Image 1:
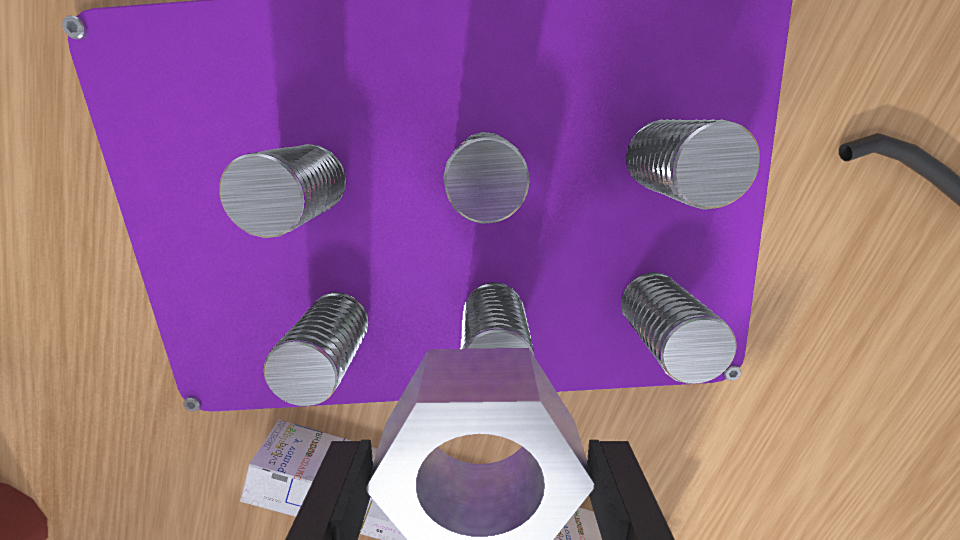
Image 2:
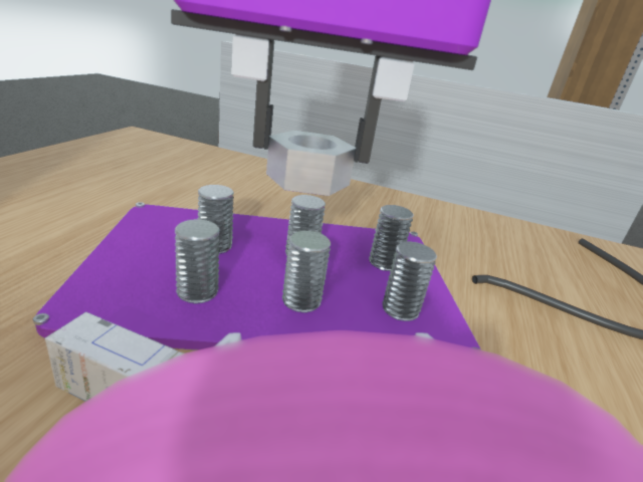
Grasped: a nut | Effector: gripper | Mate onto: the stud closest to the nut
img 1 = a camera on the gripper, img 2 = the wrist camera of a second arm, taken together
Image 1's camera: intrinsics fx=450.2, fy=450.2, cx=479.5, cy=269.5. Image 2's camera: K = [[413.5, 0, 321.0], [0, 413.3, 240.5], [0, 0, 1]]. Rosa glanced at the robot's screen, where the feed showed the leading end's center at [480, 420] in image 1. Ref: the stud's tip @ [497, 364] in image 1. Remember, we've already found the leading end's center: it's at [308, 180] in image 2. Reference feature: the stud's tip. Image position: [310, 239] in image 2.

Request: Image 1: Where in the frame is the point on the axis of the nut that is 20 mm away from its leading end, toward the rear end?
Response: [480, 486]
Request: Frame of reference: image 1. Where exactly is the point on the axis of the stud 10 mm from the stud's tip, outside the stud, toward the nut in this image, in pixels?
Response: [499, 381]
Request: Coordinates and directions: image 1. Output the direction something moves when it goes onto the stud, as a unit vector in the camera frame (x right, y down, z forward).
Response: [0.00, -0.31, 0.95]
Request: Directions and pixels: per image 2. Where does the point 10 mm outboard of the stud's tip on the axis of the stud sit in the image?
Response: [312, 223]
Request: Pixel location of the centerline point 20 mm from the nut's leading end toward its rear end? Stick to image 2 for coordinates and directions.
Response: [312, 142]
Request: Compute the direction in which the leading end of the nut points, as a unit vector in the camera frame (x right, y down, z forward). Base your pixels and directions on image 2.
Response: [-0.14, 0.88, 0.46]
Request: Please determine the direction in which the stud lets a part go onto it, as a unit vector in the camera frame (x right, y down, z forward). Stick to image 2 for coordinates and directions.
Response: [-0.14, 0.88, 0.46]
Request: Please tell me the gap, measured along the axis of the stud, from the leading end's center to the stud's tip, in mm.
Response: 33.1 mm
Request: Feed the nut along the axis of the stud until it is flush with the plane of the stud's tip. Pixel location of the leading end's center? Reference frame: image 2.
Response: [300, 235]
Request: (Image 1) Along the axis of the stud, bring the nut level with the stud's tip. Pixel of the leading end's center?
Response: [479, 352]
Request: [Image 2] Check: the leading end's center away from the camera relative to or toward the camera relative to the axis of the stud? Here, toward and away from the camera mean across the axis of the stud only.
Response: away
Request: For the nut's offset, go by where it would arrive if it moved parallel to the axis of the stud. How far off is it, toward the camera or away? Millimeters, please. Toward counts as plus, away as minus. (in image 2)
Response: -4.1 mm
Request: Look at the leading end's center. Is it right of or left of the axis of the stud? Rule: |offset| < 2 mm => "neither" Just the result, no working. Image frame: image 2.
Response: left
